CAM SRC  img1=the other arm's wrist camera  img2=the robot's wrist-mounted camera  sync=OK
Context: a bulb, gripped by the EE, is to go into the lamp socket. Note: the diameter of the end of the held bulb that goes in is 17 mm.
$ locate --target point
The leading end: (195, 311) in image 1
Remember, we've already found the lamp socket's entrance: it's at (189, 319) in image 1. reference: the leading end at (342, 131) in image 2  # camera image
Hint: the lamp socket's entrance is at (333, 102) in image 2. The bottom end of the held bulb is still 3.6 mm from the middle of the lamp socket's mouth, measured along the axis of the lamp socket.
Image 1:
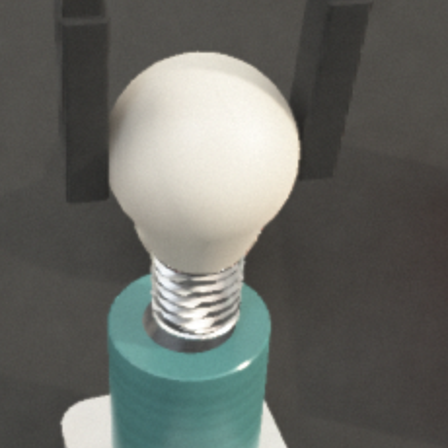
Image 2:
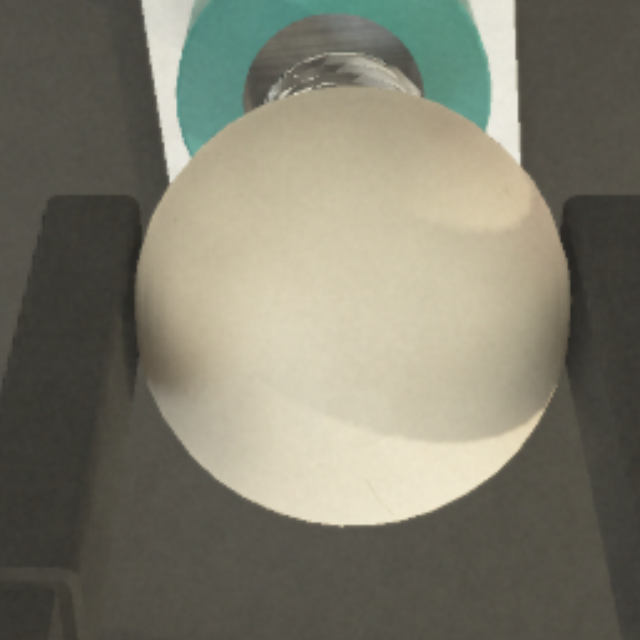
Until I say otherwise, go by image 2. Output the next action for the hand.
Shift the bulb 1 mm to the left and 2 mm toward the viewer. Then slide it straight in.
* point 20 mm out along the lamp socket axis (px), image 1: (191, 239)
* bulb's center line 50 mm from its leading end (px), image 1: (203, 84)
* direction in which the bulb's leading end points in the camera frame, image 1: [-0.03, 0.75, 0.66]
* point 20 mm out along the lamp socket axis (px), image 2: (336, 181)
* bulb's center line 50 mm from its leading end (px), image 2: (356, 395)
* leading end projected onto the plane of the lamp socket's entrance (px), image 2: (342, 117)
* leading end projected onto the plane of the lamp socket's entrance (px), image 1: (195, 325)

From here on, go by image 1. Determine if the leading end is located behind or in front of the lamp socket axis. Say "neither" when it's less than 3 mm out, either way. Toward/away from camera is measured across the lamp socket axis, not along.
neither
